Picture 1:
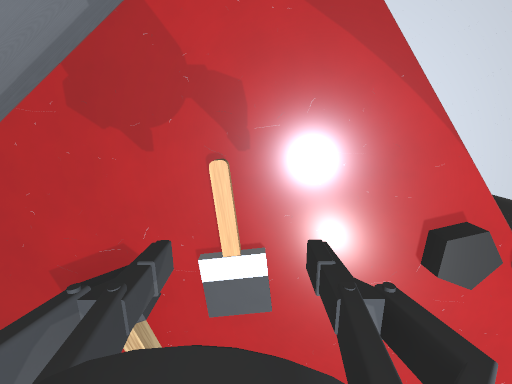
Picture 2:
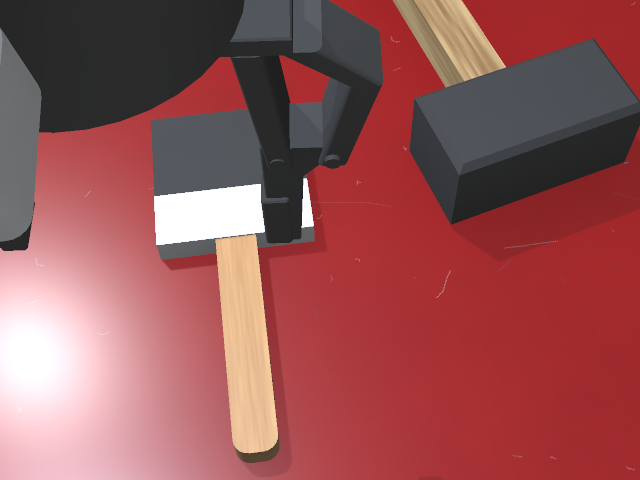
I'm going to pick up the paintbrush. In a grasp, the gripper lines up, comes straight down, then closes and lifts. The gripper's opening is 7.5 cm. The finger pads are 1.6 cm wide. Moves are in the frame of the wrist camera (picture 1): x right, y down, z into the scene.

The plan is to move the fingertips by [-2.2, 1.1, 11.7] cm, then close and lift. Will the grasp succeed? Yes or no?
Yes

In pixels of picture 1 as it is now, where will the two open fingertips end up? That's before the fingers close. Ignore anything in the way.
[189, 237] and [262, 236]
